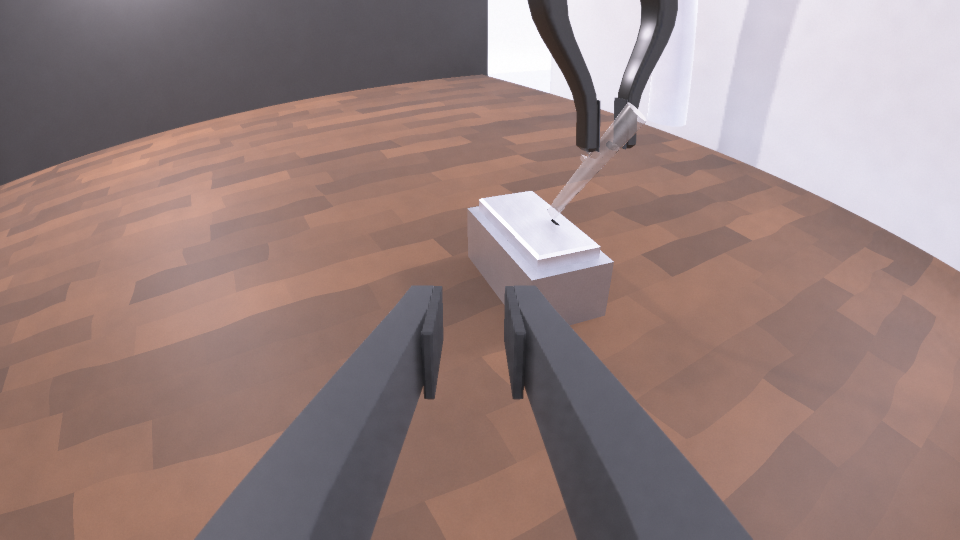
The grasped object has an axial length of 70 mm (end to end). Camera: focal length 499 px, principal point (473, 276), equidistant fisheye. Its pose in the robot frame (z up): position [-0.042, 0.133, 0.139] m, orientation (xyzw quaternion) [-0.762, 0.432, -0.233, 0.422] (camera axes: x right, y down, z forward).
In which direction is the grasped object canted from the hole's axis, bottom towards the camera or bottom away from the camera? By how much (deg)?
8° away
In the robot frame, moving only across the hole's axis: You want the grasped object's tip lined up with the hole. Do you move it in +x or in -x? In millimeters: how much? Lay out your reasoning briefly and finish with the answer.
Move right ≈ 2.7 mm, along [0.37, -0.93, 0.00]
Move away from the camera ≈ -3.9 mm, along [0.93, 0.37, 0.00]
x: 2.7 × 0.37 + -3.9 × 0.93 = -2.6 mm
=> 2.6 mm -x
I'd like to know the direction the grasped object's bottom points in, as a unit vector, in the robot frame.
[-0.08, 0.53, -0.84]
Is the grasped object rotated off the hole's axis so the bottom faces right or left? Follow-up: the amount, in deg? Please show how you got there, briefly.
Bottom at (550, 214)
50 mm back along its center line: (610, 143)
If it were straight, that would be at (555, 120)
The difference has a component of 55.6 px right
At about 2.1 px/mm, that's 55.6 / 2.1 = 26.5 mm
Its back end leans asin(26.5 / 50) = 32° that way, so its bottom points left
=> 32° left
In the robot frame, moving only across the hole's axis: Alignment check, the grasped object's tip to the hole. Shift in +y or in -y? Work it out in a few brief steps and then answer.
Move right ≈ 2.7 mm, along [0.37, -0.93, 0.00]
Move away from the camera ≈ -3.9 mm, along [0.93, 0.37, 0.00]
y: 2.7 × -0.93 + -3.9 × 0.37 = -4.0 mm
=> -y
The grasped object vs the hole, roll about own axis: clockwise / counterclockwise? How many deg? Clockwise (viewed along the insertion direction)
Unclear from this view: probably between 10° clockwise and 22° counterclockwise. A closer look or another angle would help.
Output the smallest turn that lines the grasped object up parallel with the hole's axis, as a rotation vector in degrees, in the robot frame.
[-32, -5, 0]
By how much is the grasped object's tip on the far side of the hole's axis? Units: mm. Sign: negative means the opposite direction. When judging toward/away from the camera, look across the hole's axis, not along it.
+3.9
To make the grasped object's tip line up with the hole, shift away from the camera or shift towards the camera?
Towards
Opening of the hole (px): (554, 222)
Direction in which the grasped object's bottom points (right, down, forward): [-0.49, 0.61, 0.62]
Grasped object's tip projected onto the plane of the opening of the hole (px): (549, 218)
